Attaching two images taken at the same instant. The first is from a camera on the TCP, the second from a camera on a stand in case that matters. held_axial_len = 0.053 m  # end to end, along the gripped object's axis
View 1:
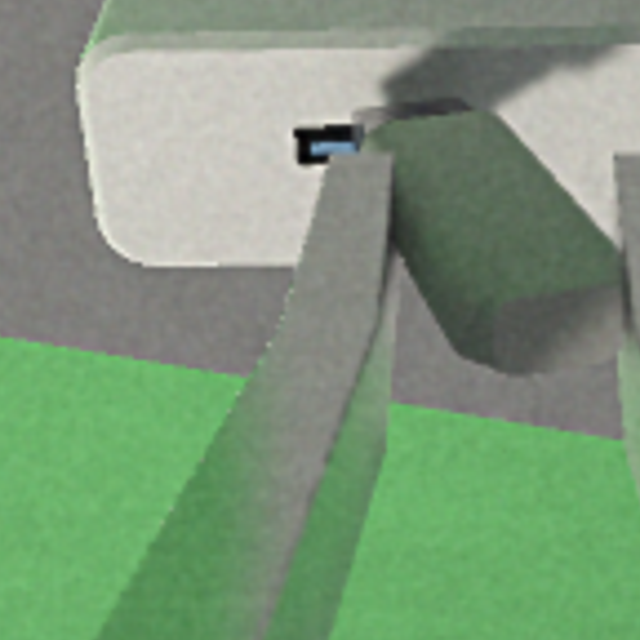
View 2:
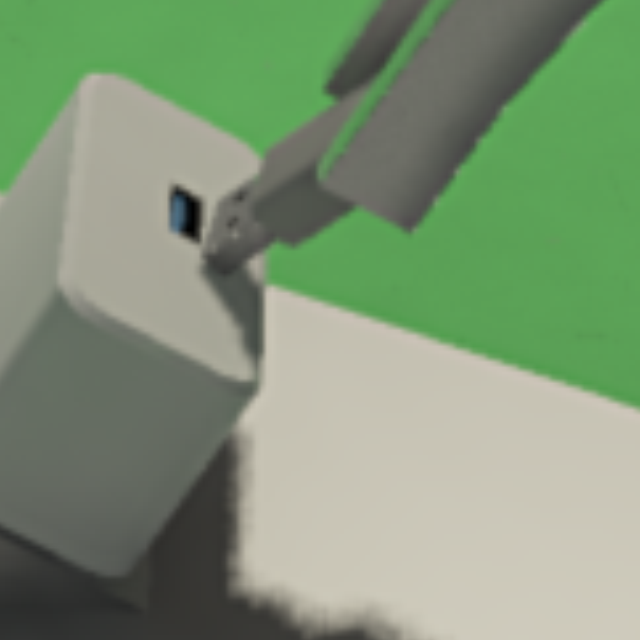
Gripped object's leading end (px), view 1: (408, 122)
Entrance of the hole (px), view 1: (353, 145)
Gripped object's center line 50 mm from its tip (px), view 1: (548, 315)
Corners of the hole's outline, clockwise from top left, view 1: (293, 126), (411, 124), (412, 163), (296, 165)
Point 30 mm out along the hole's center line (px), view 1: (332, 323)
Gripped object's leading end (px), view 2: (219, 239)
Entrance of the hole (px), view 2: (186, 213)
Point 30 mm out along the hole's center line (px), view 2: (301, 46)
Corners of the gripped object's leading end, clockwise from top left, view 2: (216, 199), (240, 220), (222, 279), (198, 258)
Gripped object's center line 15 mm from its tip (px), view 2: (295, 188)
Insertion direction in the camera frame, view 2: [-0.51, 0.73, 0.45]
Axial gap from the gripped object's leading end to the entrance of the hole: 2 mm
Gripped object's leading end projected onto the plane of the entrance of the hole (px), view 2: (211, 251)
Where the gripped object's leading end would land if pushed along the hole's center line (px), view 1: (408, 111)

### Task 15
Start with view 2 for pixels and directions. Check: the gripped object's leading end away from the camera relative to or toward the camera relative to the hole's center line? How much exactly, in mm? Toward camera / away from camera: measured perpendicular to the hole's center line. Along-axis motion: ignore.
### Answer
Toward, 5 mm

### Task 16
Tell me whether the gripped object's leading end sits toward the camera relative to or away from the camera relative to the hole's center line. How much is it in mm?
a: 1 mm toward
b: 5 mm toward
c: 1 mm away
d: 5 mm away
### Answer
b

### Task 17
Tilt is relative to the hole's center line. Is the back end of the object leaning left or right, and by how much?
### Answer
Right, 17°

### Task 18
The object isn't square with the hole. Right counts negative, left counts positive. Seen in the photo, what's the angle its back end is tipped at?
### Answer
-17°

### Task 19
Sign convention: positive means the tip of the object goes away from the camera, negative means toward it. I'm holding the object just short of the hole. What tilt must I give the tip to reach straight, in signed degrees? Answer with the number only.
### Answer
-12

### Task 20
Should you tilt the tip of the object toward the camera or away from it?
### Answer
toward

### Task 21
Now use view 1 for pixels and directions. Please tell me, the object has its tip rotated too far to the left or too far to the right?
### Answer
Too far to the left.

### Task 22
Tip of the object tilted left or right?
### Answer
Left

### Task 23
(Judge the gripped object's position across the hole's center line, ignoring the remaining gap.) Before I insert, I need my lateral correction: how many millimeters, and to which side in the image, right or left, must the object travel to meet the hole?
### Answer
6 mm, left

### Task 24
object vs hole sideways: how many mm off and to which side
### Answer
6 mm, right
